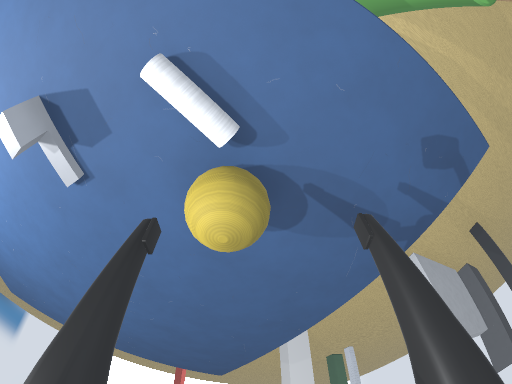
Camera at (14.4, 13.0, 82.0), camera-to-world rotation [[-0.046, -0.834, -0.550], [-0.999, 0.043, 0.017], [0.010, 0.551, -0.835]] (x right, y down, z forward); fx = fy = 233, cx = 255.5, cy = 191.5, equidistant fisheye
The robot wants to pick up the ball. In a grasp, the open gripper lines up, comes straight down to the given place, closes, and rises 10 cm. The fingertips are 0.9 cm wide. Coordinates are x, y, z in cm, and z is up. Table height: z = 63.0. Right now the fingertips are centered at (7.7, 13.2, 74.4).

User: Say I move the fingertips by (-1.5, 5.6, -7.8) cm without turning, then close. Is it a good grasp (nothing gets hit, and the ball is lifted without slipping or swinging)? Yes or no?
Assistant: No

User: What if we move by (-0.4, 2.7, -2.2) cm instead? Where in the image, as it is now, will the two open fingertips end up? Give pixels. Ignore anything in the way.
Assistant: (132, 205) and (291, 202)

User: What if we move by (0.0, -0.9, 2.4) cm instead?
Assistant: (162, 264) and (392, 255)
